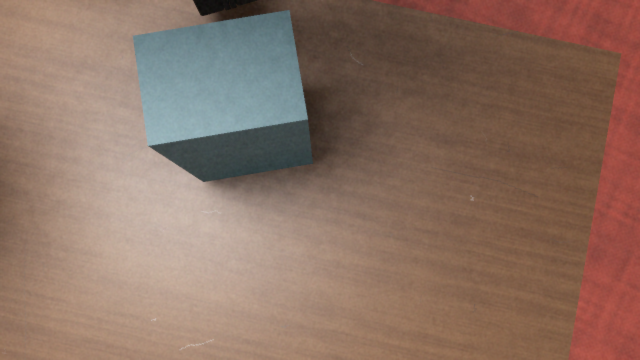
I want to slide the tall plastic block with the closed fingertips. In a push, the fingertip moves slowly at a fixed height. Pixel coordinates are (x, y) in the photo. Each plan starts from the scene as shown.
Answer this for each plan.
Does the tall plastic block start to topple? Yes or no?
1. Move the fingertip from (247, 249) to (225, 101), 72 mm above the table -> Yes
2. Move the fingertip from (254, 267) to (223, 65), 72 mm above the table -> Yes
